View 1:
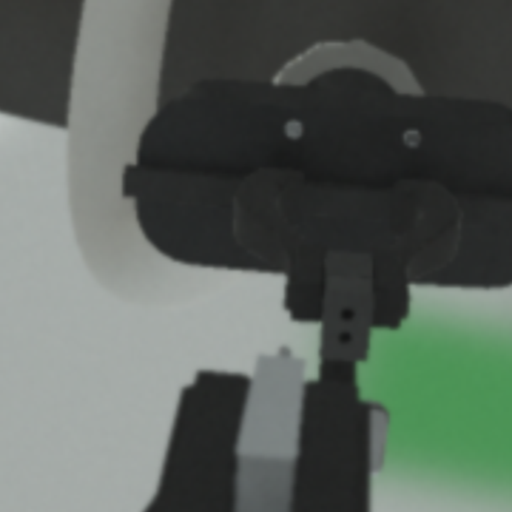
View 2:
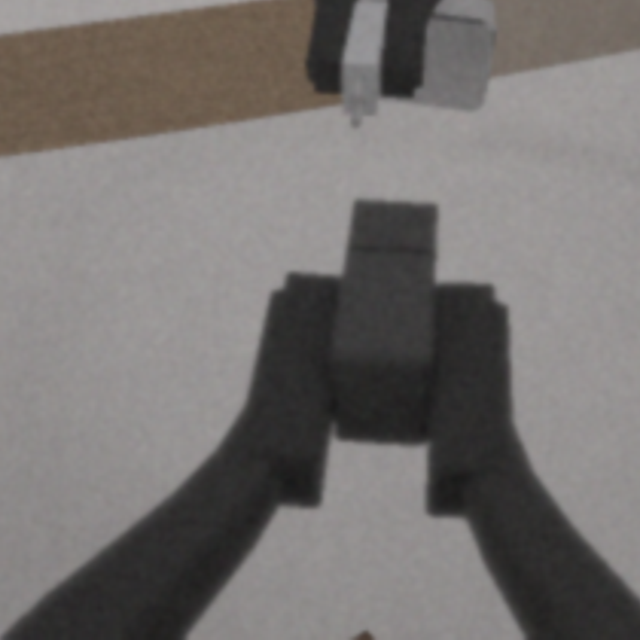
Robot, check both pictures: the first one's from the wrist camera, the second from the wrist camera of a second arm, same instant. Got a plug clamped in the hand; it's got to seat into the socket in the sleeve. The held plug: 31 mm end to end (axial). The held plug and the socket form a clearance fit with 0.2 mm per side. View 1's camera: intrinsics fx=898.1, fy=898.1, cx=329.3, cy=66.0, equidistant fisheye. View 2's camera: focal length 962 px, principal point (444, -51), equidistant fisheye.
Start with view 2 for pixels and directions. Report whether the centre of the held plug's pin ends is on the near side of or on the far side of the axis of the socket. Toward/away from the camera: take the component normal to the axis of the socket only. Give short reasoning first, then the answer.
View 2: tip at (355, 112), socket at (394, 248)
View 1: tip at (283, 368), socket at (346, 326)
Let g be the gap along the axis, d the offset away from view 2's camera, and s the offset to the right in view 2
s ≈ -8.1 mm
In view 2 it looks 22.9 mm out along the axis: 0.67 g - 0.74 d - 0.04 s = 22.9
In view 1 it looks 5.9 mm out along the axis: 0.41 g - 0.91 d - 0.02 s = 5.9
Solving: g = 53.2 mm, d = 17.7 mm
Final answer: Far side

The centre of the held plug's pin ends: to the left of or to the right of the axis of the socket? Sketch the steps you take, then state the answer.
Tip at (355, 112), socket at (394, 248)
Gap along the axis ≈ 52.5 mm
Pushed straight in, it lands at (316, 334)
Its miss has a component of 65.5 px left
Scale that way ≈ 8.1 px/mm
Offset = 65.5 / 8.1 = 8.1 mm
Final answer: Left
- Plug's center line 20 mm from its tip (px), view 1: (271, 445)
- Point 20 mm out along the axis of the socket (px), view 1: (346, 372)
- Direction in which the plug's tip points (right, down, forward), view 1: [0.02, -0.13, 0.99]
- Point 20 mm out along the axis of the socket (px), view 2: (404, 150)
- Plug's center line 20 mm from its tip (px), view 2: (366, 53)
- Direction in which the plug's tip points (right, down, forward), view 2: [-0.02, 0.41, -0.91]
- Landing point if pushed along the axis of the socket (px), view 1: (302, 245)

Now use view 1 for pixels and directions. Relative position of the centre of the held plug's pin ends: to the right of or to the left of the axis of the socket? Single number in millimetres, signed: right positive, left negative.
-9.6

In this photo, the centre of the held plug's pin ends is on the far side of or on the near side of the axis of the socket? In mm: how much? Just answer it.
16.4 mm to the near side

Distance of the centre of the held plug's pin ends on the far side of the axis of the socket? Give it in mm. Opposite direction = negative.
-16.4
